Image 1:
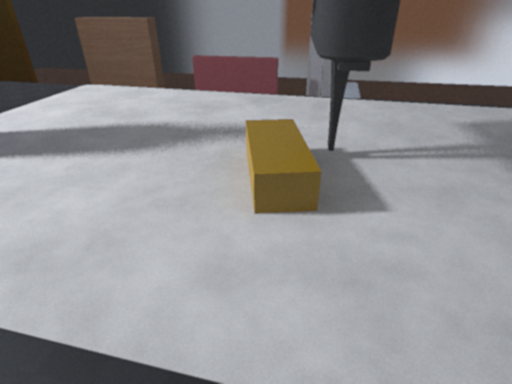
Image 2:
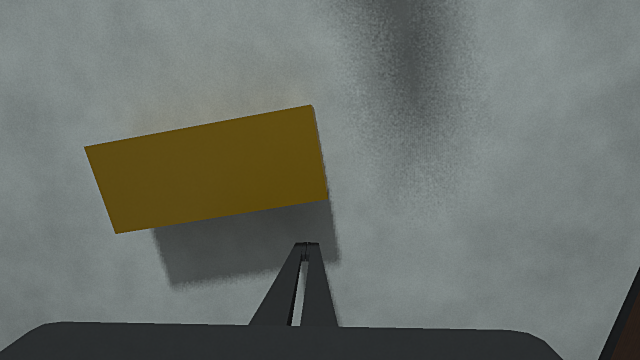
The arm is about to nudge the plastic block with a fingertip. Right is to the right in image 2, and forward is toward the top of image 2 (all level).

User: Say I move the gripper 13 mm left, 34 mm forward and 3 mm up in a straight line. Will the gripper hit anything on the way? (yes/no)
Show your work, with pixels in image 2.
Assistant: Path of the gripper's tip: [307, 245] to [282, 191]
Height above the table: 7 mm to 11 mm
After 29 mm, a finger hits the plastic block at [262, 209].
Answer: yes
